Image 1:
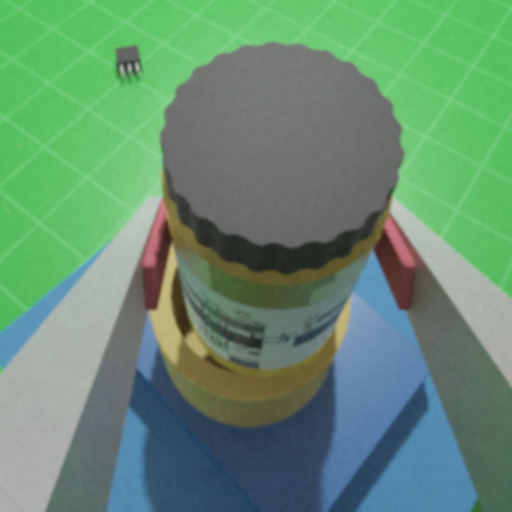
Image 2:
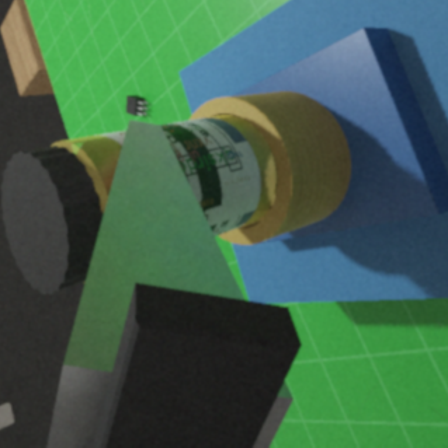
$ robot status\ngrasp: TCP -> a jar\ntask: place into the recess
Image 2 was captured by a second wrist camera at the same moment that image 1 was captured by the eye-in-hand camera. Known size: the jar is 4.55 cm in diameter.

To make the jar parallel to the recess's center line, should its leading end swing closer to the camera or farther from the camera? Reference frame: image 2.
closer
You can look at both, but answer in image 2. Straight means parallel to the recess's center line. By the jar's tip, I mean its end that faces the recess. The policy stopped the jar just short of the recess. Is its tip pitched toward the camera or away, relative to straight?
Its tip is pitched away from the camera.
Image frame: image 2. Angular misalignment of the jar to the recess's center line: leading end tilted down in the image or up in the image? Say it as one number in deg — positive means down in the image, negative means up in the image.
-1
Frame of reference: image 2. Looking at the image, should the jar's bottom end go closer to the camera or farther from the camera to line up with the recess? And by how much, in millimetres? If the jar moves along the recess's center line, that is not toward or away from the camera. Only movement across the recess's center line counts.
5.0 mm farther
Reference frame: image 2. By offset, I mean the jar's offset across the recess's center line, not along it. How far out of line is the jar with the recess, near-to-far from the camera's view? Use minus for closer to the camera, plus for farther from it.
-5.0 mm
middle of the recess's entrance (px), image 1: (249,290)
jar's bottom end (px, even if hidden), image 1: (261,298)
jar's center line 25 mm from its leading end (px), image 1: (265,269)
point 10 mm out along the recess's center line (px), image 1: (250,277)
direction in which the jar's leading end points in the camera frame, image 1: [0.00, 0.58, 0.82]
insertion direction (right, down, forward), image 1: [0.00, 0.61, 0.79]
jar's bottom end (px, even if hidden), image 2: (233,168)
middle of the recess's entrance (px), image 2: (228,170)
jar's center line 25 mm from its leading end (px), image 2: (190,179)
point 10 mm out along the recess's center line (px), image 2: (211,174)
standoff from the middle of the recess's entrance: 1.9 mm
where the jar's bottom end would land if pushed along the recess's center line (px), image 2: (236,167)
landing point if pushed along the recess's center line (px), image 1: (261,301)
